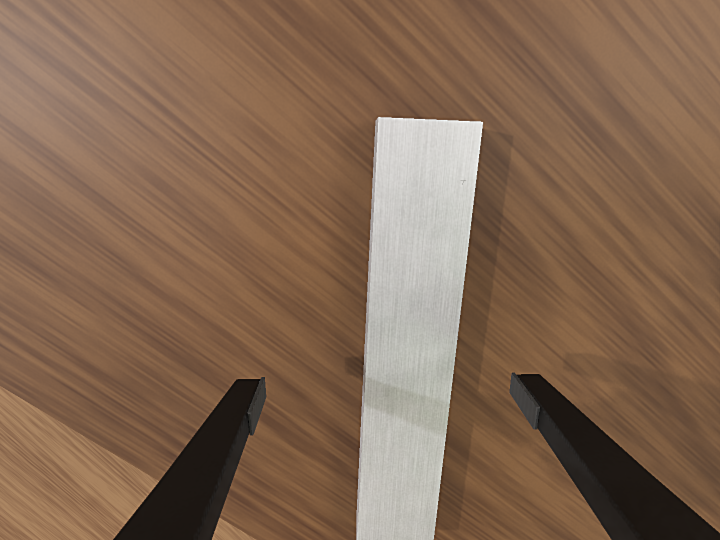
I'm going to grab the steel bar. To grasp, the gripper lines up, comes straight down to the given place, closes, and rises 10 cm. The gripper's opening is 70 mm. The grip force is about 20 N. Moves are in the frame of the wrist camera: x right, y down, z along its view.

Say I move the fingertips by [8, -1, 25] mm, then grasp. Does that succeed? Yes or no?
Yes
